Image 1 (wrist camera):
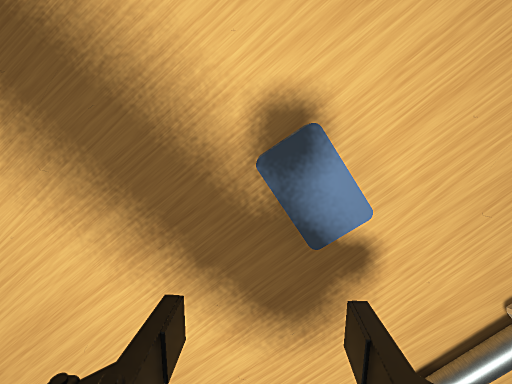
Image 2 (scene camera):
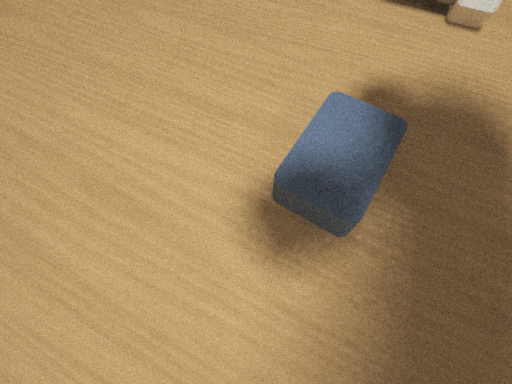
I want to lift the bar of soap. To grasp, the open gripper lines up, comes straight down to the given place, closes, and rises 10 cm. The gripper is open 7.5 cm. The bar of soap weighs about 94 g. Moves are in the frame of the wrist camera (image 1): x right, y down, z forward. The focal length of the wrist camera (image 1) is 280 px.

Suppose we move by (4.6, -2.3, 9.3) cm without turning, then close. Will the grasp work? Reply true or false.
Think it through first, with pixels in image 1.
Open fingertips: (271, 237) and (365, 239)
Their height above the table: 1.8 cm
Way in: clear.
The fingers overlap it by 0.8 cm from their tips.
They meet a corner or a slope.
That's too steep for friction to hold.
Answer: false
